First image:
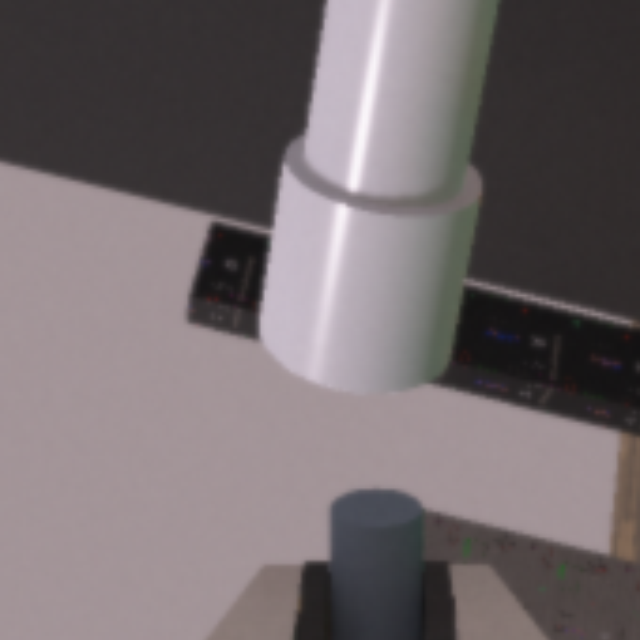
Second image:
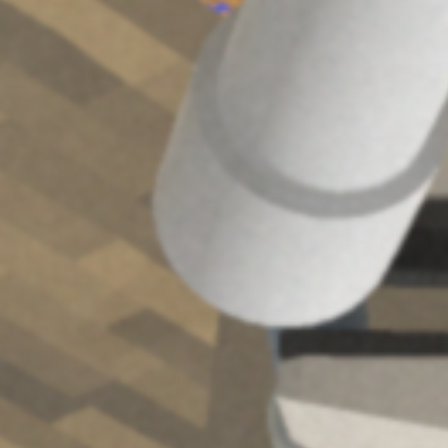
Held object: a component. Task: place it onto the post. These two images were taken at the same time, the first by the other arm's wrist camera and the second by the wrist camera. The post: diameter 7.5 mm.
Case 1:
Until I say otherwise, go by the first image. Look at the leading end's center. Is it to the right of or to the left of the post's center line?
Left
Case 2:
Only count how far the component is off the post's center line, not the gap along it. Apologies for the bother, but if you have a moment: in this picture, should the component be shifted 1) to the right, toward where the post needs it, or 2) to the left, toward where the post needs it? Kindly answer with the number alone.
1
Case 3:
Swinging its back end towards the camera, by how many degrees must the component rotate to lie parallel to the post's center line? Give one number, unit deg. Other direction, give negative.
-14
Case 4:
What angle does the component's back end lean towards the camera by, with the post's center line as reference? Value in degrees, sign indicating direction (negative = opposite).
+14
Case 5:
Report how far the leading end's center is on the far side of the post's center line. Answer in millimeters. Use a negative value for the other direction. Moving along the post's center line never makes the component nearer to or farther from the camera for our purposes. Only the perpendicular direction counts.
+1
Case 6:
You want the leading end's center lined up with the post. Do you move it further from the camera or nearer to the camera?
Nearer
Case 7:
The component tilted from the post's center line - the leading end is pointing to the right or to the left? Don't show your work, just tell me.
Left
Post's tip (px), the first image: (376, 507)
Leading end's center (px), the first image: (354, 340)
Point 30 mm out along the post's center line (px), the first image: (376, 139)
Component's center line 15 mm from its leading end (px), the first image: (383, 173)
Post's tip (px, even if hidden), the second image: (306, 253)
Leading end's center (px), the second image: (274, 215)
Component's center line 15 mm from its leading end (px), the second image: (322, 102)
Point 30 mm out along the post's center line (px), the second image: (283, 95)
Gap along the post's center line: 13 mm
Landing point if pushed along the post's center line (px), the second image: (285, 277)
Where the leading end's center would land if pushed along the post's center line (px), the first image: (354, 500)
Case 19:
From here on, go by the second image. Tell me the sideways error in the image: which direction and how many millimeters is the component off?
Left, 2 mm
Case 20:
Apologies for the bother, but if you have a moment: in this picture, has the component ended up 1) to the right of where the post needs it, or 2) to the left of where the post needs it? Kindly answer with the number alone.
2
